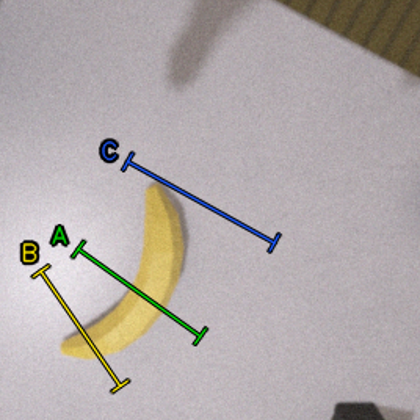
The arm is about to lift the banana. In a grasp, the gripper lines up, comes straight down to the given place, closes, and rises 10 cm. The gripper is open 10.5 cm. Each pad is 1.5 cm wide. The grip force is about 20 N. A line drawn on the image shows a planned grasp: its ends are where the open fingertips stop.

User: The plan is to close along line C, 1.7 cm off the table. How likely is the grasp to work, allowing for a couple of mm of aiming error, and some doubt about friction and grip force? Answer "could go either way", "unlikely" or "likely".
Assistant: unlikely
